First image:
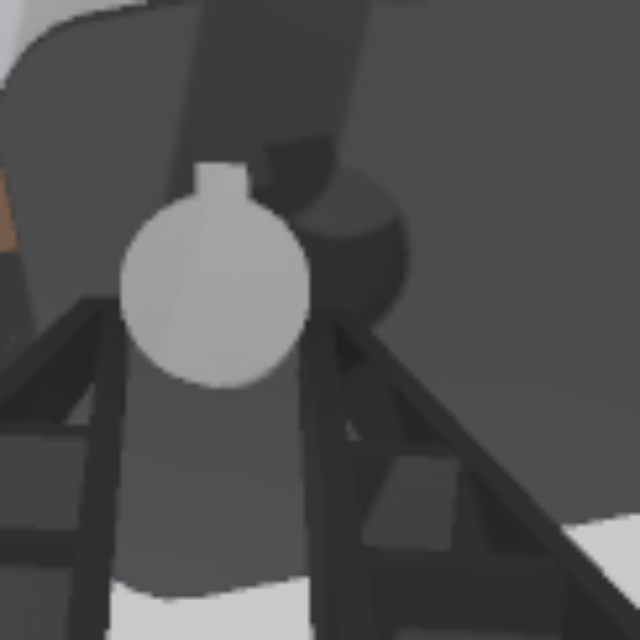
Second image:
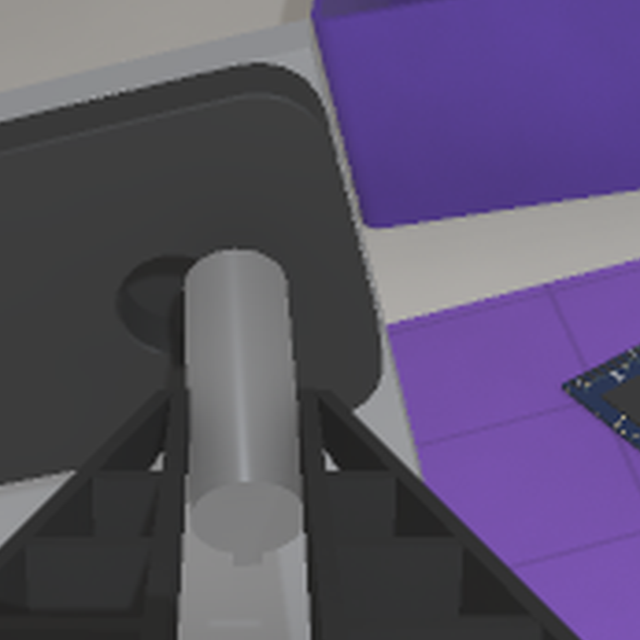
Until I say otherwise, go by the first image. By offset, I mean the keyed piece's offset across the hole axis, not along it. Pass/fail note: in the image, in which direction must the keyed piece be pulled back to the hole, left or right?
Right
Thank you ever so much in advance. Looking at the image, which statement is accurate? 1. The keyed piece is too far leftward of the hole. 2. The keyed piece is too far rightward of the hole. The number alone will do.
1
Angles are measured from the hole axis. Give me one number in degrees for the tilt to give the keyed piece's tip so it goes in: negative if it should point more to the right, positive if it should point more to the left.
+2°
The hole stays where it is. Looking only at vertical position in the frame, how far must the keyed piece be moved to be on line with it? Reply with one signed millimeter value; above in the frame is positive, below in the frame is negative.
+4.5 mm
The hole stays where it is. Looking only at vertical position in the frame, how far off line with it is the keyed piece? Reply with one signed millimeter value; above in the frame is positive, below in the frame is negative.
-4.5 mm
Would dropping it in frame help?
No
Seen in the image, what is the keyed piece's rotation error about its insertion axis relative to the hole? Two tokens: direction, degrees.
clockwise 14
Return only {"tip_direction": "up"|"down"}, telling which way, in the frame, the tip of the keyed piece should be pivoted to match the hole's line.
{"tip_direction": "up"}
